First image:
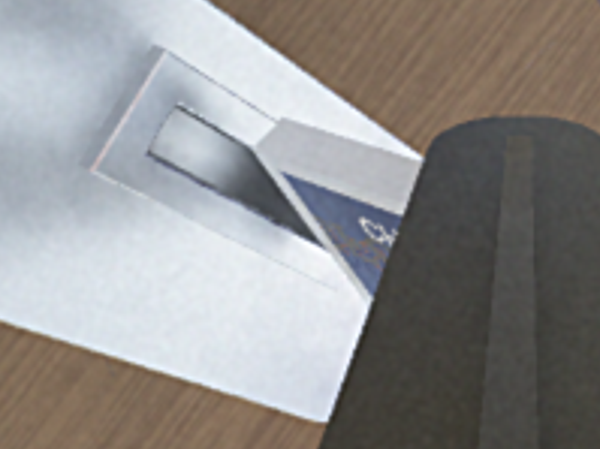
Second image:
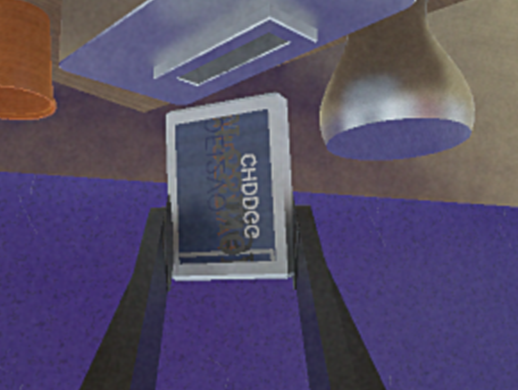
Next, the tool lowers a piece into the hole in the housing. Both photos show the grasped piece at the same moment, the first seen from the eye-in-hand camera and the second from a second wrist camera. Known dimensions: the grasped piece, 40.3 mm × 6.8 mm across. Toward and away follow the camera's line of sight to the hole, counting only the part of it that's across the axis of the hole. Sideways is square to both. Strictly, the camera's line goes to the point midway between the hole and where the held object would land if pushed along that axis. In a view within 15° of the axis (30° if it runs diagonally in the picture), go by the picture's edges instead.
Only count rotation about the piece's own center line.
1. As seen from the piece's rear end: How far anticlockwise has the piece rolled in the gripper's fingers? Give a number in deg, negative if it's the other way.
+27
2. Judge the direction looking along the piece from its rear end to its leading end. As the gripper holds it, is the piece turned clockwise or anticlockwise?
Anticlockwise
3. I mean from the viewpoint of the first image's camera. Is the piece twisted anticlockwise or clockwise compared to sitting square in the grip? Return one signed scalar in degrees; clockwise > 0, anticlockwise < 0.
-27
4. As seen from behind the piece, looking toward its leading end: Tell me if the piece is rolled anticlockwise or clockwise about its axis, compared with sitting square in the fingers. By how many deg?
27° anticlockwise
